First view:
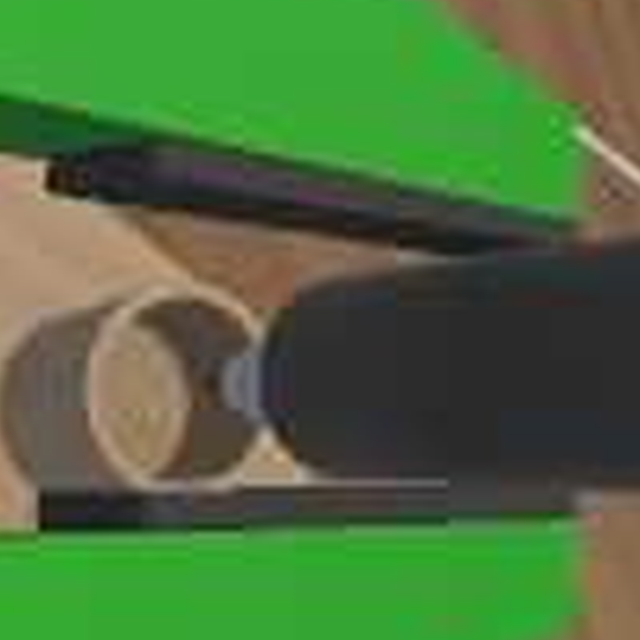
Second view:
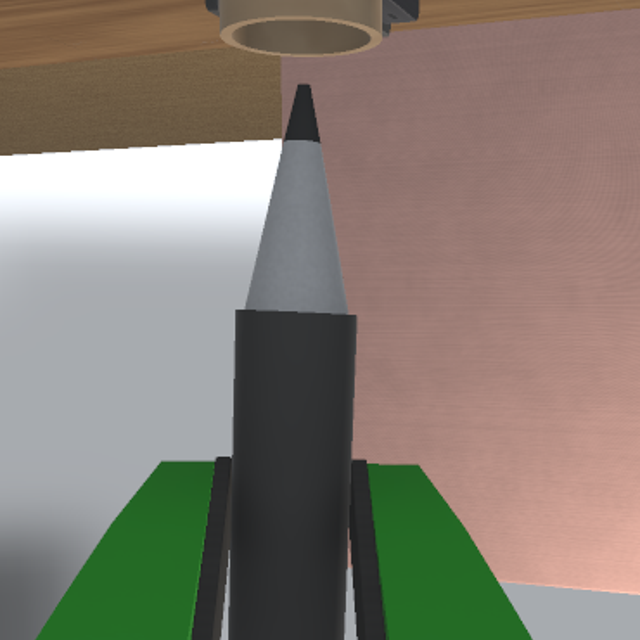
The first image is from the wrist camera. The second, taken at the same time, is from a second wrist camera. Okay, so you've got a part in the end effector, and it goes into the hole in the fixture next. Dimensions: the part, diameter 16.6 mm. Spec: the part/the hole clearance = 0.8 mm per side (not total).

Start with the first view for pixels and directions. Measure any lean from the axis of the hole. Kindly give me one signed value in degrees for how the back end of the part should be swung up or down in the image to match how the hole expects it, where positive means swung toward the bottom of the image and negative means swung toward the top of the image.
-2°
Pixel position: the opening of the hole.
x=185, y=391
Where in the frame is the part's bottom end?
x=215, y=384
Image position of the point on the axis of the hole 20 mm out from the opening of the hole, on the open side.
x=268, y=377
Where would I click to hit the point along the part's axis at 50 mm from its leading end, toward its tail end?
x=468, y=371
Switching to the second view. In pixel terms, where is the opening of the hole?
x=301, y=38
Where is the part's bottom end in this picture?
x=304, y=85
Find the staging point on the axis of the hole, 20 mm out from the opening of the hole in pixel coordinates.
x=303, y=197
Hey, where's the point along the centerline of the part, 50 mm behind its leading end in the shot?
x=292, y=461
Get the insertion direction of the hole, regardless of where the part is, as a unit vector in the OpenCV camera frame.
[0.00, -0.98, -0.17]
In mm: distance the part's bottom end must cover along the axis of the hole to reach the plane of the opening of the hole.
6 mm
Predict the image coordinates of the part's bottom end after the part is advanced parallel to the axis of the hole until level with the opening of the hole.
x=303, y=39
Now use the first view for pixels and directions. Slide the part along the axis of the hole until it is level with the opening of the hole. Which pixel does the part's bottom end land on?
x=193, y=388
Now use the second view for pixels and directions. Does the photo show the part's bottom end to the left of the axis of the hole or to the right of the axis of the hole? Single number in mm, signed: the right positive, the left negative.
0
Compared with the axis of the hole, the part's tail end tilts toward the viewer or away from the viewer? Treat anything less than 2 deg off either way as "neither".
neither
